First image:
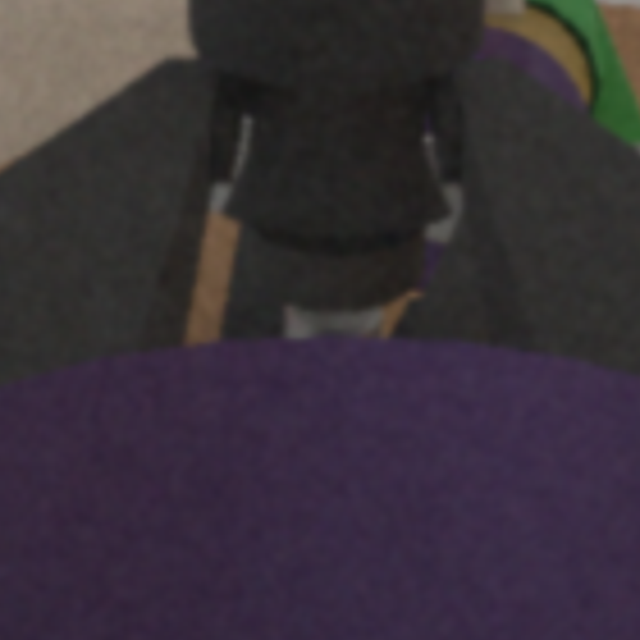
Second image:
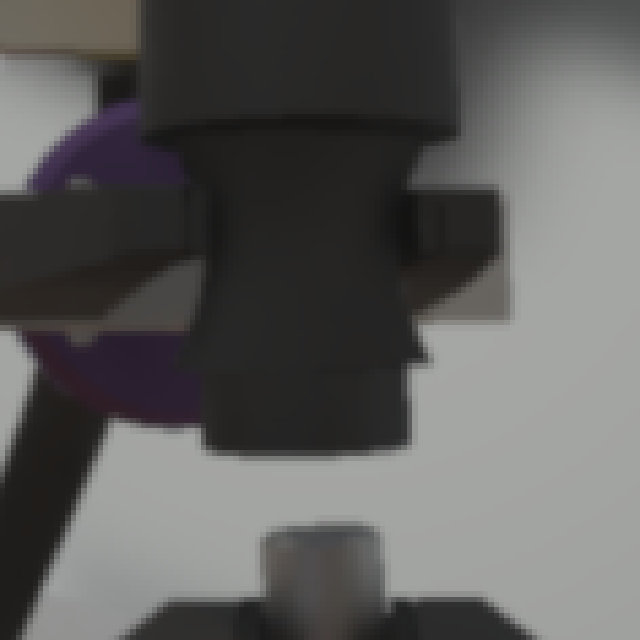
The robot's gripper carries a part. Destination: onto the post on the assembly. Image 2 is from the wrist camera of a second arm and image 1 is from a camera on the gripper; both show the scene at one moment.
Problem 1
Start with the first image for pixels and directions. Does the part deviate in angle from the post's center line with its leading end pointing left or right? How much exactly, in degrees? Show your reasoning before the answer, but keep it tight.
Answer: Leading end at (336, 267)
30 mm back along its center line: (336, 68)
If it were straight, that would be at (342, 71)
The difference has a component of 6.0 px left
At about 8.05 px/mm, that's 6.0 / 8.05 = 0.7 mm
Its rear end leans asin(0.7 / 30) = 1° that way, so its leading end points right
=> 1° right
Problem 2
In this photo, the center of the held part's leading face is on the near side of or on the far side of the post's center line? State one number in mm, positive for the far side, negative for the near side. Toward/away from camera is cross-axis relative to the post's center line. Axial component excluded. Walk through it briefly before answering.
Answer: The first image: leading end at (336, 267), post at (333, 306)
The second image: leading end at (306, 447), post at (320, 530)
Let g be the gap along the axis, d the offset away from the first image's camera, and s the offset to the right in the first image
s ≈ 0.3 mm
In the first image it looks 5.4 mm out along the axis: 0.81 g + 0.59 d = 5.4
In the second image it looks 9.4 mm out along the axis: 0.99 g - 0.13 d - 0.03 s = 9.4
Solving: g = 9.1 mm, d = -3.3 mm
=> -3.3
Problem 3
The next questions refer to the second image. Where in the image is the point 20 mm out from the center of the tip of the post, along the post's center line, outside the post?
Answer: (310, 350)
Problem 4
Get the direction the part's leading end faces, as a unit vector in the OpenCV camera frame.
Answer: [0.02, 0.99, -0.16]
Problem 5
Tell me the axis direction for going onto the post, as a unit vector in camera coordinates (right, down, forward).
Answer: [0.05, 0.98, -0.18]
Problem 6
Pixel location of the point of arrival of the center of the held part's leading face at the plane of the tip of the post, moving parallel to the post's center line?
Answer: (311, 527)
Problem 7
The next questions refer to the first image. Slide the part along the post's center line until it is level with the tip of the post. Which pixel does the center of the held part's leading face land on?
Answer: (335, 319)
